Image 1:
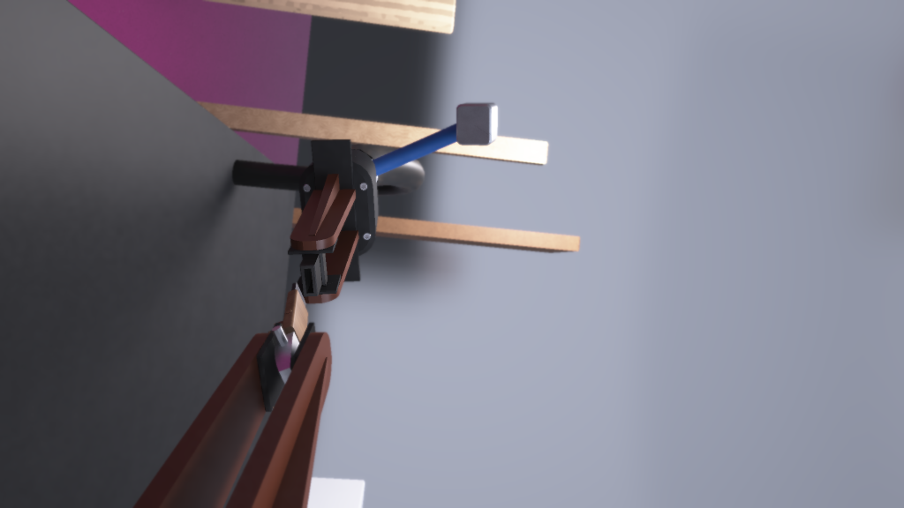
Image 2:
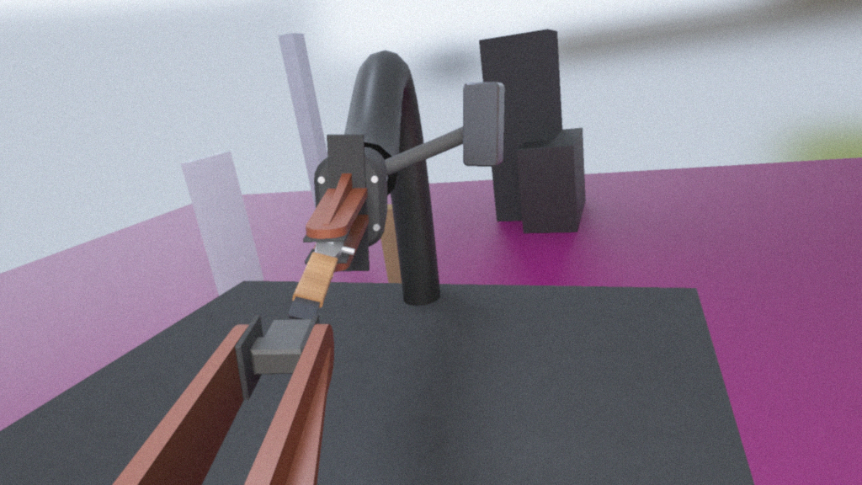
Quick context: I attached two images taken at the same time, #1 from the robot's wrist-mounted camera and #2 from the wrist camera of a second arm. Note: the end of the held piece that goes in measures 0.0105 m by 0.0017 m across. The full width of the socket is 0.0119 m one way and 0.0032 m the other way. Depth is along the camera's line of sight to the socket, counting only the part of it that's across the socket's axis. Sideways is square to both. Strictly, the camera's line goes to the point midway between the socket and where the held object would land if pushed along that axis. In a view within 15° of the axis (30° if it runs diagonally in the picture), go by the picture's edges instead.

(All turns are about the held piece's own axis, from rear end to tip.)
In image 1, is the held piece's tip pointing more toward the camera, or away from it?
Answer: away
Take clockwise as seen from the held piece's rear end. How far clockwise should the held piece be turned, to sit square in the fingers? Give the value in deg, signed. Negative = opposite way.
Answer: 17
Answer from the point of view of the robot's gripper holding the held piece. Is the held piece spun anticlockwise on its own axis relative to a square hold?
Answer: yes
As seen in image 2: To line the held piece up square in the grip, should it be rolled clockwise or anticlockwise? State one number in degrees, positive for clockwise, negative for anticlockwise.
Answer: -17
